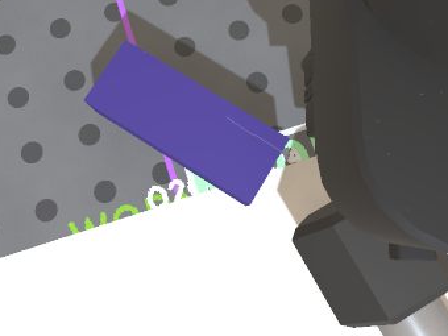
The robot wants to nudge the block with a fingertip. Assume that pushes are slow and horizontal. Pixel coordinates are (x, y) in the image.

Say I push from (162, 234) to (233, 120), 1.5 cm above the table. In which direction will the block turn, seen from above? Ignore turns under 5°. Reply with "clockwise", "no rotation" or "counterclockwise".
counterclockwise

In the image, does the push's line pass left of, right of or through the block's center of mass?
Right of it

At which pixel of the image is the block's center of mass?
(186, 124)

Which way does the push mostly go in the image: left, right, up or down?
up
